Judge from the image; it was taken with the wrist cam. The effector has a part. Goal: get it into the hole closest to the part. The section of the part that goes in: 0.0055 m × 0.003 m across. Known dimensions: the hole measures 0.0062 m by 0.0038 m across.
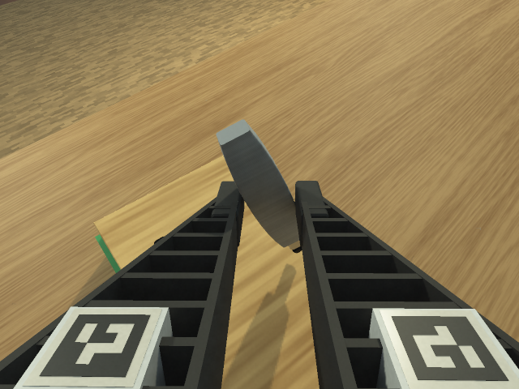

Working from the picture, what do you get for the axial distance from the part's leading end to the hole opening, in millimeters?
4 mm
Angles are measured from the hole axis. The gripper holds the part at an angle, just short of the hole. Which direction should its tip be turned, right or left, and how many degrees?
Left, 17.6 degrees
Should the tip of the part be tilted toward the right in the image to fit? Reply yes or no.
no
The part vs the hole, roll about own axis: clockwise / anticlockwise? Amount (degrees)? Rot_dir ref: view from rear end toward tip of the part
clockwise, 18.9°
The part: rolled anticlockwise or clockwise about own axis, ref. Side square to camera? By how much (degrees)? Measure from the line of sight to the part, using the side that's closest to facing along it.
clockwise, 2.6°
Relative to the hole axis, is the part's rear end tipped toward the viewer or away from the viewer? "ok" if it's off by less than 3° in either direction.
toward
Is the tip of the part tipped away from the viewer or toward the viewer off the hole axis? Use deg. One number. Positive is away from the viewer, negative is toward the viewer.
6.1
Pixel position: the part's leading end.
(295, 245)
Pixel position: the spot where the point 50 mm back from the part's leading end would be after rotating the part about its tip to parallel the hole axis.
(303, 158)
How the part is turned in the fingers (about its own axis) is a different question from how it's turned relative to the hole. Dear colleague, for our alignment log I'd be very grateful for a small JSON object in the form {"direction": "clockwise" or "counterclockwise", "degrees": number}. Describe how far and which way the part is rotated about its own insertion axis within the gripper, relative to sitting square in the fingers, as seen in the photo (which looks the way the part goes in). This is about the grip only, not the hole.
{"direction": "counterclockwise", "degrees": 20.1}
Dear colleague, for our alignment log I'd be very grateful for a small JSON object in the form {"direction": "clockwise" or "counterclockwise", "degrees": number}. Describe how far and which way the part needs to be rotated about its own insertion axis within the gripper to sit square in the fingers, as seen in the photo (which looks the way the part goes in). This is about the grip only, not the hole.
{"direction": "clockwise", "degrees": 20.1}
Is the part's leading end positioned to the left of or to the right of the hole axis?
left
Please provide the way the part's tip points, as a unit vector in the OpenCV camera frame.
[0.33, 0.58, 0.75]
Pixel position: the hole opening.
(298, 247)
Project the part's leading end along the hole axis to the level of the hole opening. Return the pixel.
(294, 250)
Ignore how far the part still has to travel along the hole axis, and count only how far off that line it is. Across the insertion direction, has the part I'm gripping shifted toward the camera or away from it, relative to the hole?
It has shifted toward the camera.
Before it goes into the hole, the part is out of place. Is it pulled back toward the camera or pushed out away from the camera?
Pulled back
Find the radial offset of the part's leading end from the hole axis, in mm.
2 mm
